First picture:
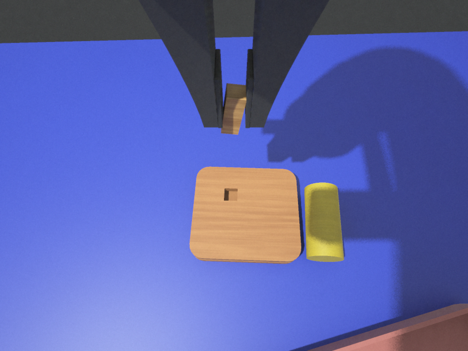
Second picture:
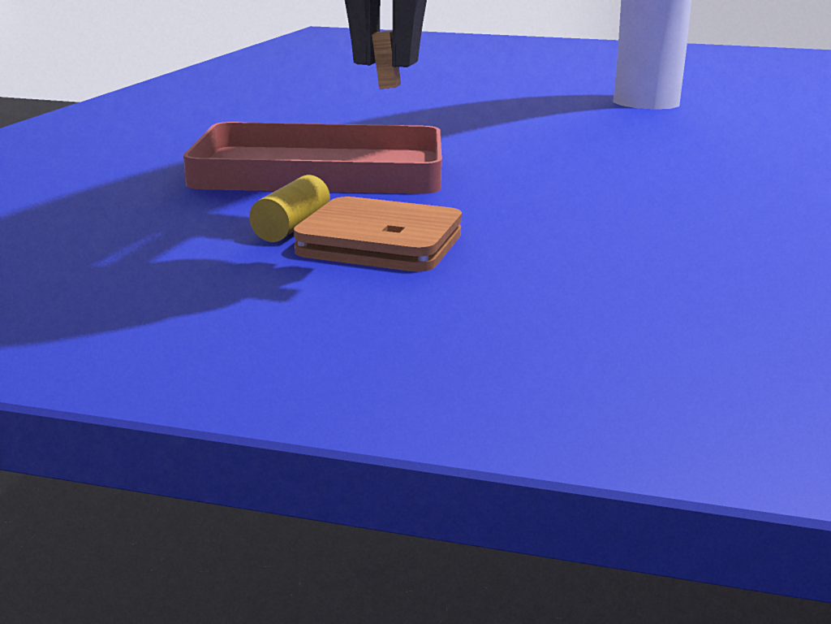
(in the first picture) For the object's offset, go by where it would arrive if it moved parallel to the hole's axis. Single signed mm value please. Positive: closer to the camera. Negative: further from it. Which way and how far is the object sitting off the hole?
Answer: -7.3
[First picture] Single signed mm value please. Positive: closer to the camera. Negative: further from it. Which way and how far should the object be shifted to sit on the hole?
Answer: 7.3
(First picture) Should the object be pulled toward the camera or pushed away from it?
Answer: pulled
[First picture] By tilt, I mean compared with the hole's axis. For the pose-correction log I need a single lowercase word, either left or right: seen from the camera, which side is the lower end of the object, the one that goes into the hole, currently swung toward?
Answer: left
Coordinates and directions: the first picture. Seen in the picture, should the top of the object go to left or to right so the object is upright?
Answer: left
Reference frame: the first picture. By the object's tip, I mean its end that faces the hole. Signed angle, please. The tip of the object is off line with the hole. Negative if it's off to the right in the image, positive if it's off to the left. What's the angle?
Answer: 8°
